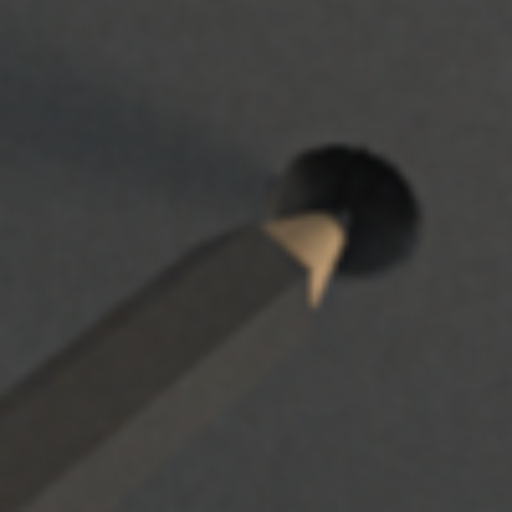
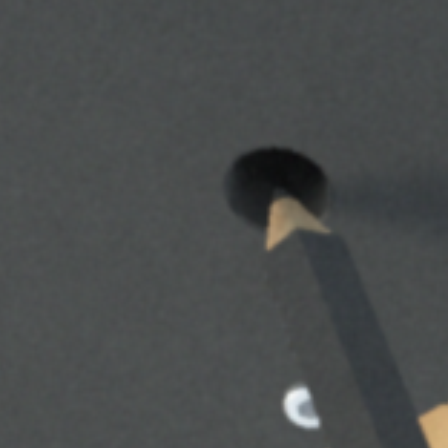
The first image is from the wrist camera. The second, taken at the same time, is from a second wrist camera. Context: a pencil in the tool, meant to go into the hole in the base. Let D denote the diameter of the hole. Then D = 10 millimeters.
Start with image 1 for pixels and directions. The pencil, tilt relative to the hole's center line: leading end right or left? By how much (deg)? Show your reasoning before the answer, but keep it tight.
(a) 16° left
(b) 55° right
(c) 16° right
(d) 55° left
Leading end at x=343, y=217
30 mm back along its center line: x=119, y=399
If it were straight, that would be at x=242, y=464
The difference has a component of 138.2 px left
At about 16.91 px/mm, that's 138.2 / 16.91 = 8.2 mm
Its rear end leans asin(8.2 / 30) = 16° that way, so its leading end points right
=> c

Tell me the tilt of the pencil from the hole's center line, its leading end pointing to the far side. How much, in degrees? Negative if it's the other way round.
0
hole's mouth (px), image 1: x=344, y=213
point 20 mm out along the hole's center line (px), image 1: x=279, y=371
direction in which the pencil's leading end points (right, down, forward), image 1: [0.44, -0.42, 0.80]
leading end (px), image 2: x=278, y=191
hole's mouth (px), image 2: x=279, y=191
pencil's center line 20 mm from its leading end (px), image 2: x=324, y=309
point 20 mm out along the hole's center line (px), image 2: x=264, y=303
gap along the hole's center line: 0.3 mm
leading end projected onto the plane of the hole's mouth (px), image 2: x=278, y=190
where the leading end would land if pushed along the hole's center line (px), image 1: x=343, y=215
